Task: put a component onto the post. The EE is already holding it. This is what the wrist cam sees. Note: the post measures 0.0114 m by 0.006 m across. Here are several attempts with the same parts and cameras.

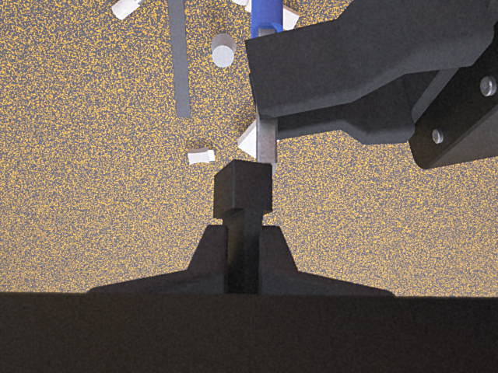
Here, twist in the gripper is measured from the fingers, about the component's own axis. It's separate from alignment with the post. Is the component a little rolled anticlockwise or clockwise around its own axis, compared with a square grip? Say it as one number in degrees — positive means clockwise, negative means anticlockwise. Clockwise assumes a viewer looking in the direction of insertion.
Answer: +22
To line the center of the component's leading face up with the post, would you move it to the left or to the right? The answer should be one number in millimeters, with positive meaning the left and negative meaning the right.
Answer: -7.2
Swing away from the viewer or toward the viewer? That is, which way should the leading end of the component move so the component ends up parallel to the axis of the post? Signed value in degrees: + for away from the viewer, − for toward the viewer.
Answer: +1
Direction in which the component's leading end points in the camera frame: [0.00, -0.97, 0.24]
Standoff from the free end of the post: 0.3 mm

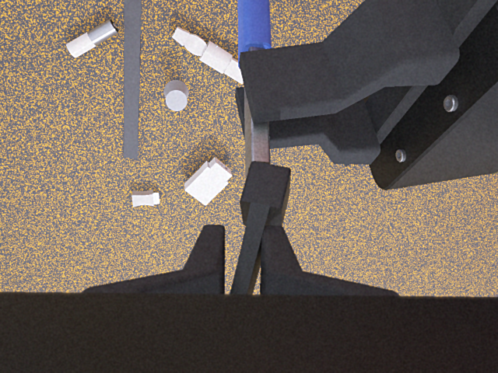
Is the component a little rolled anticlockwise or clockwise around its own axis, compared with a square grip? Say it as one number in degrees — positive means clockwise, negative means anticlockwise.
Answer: -4
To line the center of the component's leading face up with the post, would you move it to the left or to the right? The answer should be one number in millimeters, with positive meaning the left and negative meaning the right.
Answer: +4.2
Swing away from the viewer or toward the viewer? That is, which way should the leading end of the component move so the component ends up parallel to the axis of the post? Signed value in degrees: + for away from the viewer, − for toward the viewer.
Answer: -5
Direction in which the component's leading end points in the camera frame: [0.23, -0.86, 0.44]
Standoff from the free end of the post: 2.8 mm

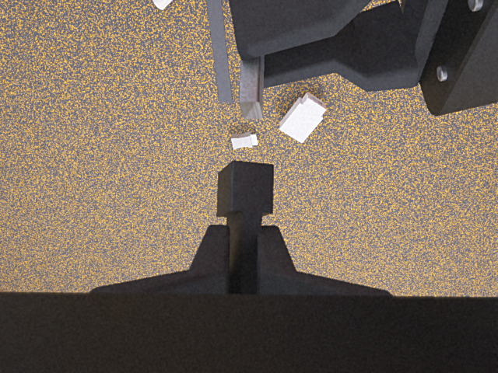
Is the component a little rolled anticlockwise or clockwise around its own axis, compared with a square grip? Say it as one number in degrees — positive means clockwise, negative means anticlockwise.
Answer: +16
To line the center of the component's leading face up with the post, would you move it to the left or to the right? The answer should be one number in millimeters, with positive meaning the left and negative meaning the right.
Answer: -1.3
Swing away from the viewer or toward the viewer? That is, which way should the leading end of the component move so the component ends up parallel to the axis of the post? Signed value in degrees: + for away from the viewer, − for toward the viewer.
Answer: +5
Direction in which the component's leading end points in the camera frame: [0.02, -0.99, 0.15]
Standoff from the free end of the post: 17.7 mm

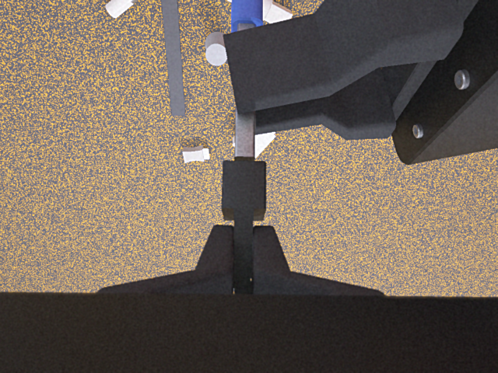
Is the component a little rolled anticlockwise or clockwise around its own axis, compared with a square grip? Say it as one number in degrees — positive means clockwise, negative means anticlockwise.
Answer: 0
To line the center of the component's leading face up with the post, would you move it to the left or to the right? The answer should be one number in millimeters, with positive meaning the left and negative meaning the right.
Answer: 0.0
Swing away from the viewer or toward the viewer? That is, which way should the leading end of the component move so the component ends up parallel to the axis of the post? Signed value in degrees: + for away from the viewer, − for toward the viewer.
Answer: 0
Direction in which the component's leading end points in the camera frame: [0.01, -0.97, 0.25]
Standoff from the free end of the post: 2.3 mm

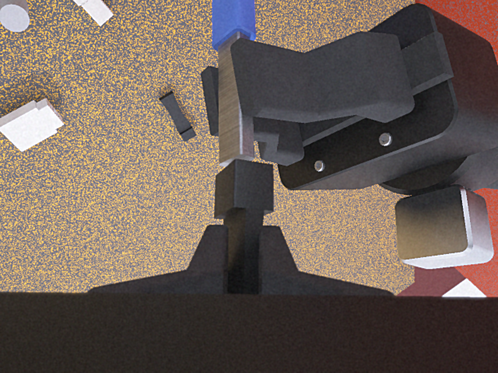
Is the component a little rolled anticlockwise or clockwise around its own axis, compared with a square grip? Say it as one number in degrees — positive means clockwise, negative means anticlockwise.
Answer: +22
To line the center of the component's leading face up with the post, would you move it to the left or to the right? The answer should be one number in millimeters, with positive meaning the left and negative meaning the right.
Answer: +2.0
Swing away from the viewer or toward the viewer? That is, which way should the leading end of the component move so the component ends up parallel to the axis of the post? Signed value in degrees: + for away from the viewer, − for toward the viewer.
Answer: +3
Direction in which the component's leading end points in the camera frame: [0.01, -0.97, 0.25]
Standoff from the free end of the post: 4.8 mm

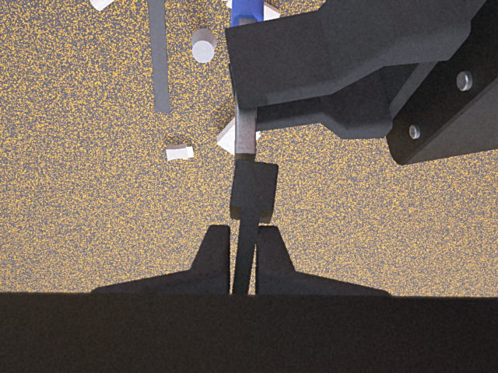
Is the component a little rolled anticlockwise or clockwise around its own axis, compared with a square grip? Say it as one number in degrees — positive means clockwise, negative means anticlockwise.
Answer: 0
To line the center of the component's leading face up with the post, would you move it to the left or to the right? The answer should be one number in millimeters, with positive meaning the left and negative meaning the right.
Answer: +3.6
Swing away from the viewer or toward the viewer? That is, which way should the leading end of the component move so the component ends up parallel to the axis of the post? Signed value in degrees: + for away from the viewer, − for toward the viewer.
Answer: -1
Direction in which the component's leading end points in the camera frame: [0.13, -0.96, 0.27]
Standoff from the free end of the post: 2.6 mm

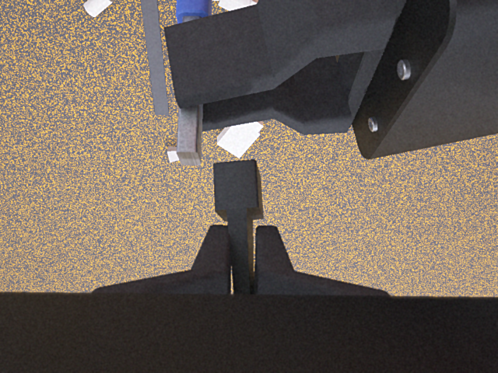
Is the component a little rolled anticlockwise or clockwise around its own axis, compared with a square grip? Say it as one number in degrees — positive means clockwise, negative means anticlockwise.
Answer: -7
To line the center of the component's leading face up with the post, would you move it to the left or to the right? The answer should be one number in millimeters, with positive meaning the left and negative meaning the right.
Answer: +14.5
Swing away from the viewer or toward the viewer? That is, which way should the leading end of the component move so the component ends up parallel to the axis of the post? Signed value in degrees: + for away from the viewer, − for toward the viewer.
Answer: 0
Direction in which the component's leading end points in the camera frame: [-0.06, -0.97, 0.25]
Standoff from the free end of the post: 2.5 mm

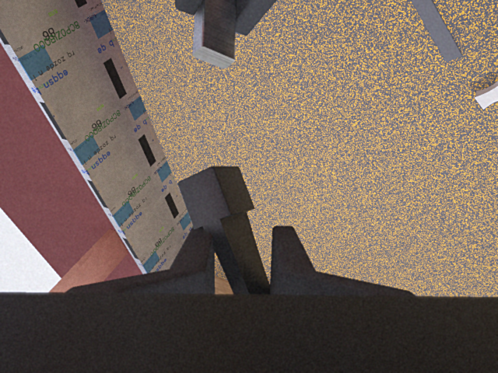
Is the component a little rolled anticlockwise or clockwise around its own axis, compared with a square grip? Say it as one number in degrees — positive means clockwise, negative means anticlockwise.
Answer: -25
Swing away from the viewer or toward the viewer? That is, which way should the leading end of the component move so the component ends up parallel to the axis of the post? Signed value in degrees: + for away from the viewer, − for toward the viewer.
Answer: +7
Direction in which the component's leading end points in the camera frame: [-0.36, -0.93, 0.08]
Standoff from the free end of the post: 32.8 mm
